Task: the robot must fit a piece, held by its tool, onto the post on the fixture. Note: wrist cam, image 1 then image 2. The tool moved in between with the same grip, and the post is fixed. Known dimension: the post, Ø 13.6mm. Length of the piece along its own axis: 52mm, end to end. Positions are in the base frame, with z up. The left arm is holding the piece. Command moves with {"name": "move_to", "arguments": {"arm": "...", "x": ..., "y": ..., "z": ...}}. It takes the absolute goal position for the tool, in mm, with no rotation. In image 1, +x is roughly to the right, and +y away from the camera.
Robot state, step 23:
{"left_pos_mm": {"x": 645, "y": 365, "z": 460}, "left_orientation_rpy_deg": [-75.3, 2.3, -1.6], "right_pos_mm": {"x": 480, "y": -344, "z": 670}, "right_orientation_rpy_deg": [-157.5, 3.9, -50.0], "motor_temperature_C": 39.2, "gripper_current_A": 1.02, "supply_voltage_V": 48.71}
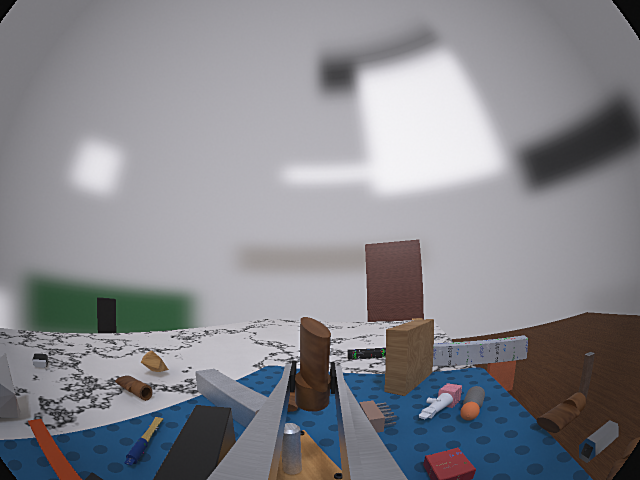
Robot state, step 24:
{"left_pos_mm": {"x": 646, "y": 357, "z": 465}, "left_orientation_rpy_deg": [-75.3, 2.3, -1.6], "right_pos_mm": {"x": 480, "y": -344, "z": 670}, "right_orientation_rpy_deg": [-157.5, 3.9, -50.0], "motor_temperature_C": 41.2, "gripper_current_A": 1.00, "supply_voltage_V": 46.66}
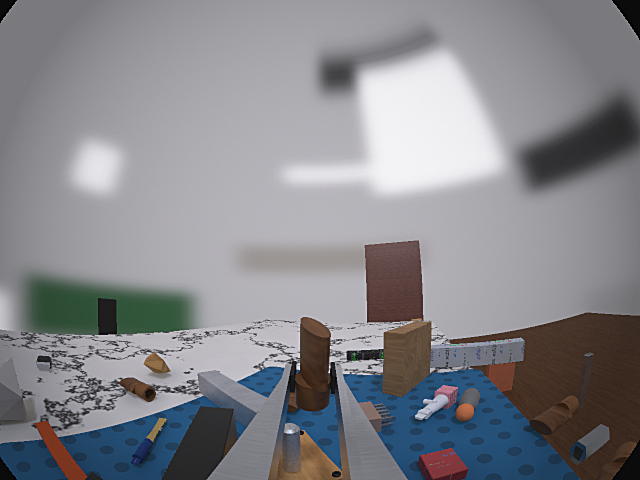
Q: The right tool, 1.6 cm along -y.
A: {"name": "move_to", "arguments": {"arm": "right", "x": 480, "y": -360, "z": 670}}
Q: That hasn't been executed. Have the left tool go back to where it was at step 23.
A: {"name": "move_to", "arguments": {"arm": "left", "x": 645, "y": 365, "z": 460}}
